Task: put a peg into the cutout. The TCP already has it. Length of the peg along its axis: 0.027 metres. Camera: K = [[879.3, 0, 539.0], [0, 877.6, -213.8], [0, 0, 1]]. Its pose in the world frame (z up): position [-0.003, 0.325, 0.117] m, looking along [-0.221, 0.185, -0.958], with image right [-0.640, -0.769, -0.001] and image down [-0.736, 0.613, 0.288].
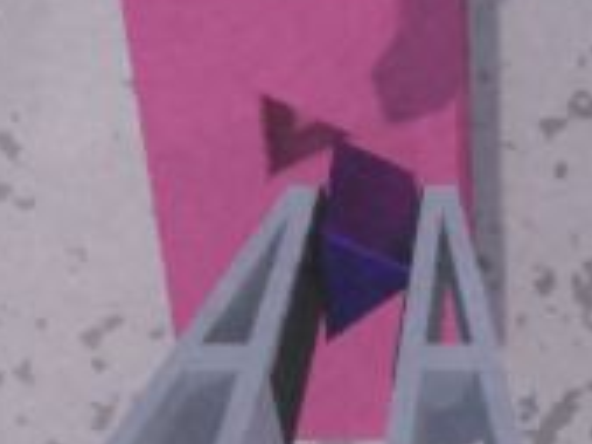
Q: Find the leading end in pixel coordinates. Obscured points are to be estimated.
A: (362, 177)

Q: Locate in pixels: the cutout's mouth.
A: (294, 137)

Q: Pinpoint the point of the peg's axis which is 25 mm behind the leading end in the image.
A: (358, 273)

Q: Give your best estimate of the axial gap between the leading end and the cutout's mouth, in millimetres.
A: 7.6 mm

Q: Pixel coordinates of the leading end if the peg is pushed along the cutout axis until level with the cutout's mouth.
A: (372, 139)

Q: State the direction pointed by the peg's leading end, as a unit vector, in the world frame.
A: [-0.11, 0.33, -0.94]

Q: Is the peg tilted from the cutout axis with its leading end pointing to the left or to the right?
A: Left

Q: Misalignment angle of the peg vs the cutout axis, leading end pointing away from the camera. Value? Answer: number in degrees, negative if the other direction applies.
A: +20.2

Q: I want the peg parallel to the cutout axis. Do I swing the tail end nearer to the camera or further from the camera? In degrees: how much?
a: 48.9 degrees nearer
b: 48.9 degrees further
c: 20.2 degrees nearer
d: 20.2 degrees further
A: d

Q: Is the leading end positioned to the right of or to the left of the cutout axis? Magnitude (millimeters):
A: Right, 10.8 mm

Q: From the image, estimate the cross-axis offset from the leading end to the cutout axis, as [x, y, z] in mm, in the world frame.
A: [7.6, 8.4, 0.0]

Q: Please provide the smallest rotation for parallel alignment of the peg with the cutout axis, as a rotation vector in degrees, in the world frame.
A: [-19, -7, 0]

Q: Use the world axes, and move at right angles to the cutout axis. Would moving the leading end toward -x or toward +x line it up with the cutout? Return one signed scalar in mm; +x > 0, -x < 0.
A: +7.6

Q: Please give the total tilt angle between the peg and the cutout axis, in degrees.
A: 20.6 degrees
